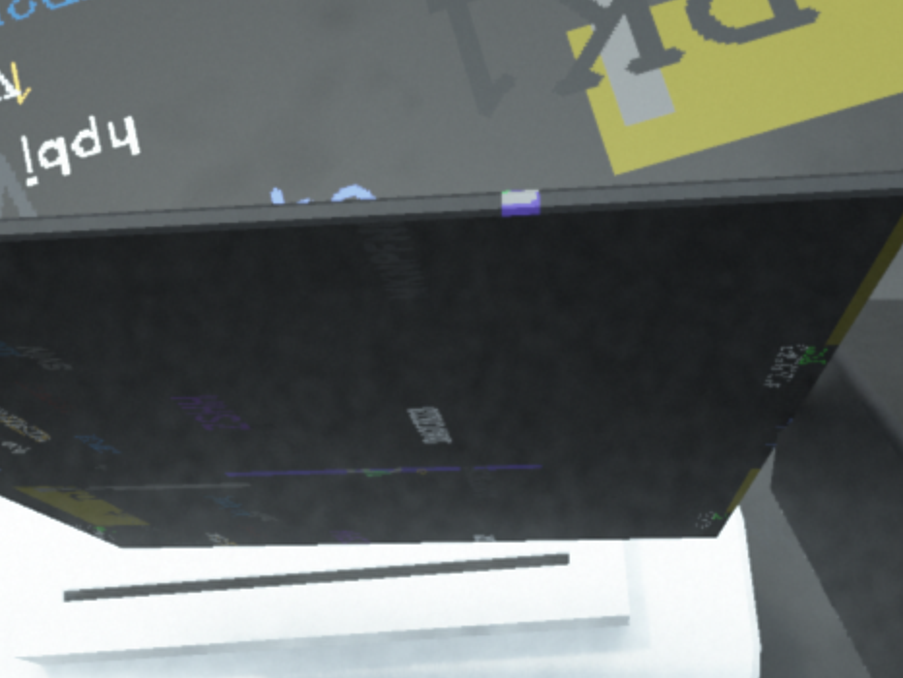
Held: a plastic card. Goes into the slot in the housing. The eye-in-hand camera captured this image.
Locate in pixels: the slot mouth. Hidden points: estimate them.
(310, 577)
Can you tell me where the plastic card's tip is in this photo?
(411, 539)
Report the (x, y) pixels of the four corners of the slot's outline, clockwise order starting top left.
(71, 589), (559, 552), (560, 565), (71, 601)
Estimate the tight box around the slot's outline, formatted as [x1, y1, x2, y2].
[71, 552, 560, 601]
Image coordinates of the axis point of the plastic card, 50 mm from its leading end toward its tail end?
(316, 426)
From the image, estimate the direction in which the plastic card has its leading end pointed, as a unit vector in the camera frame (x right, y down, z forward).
[0.16, 0.26, 0.95]
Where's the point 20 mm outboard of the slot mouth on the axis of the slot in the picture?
(271, 544)
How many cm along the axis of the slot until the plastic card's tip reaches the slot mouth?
Hard to tell when looking along the axis: probably 1.4 to 3.1 cm. A side view would settle it.
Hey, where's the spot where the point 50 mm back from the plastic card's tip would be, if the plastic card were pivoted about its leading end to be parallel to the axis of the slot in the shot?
(314, 389)
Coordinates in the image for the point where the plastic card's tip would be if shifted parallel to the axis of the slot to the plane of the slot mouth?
(434, 576)
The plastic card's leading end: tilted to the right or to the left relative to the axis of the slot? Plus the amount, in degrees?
0 degrees
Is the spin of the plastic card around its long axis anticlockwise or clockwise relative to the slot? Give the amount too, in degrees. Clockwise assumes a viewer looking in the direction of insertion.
clockwise, 3 degrees
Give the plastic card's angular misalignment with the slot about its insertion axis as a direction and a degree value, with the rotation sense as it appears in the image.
clockwise 3 deg
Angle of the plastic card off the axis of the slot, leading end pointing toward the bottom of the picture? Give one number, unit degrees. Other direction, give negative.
-3
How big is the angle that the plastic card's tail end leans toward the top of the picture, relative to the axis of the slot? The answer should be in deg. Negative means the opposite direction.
-3
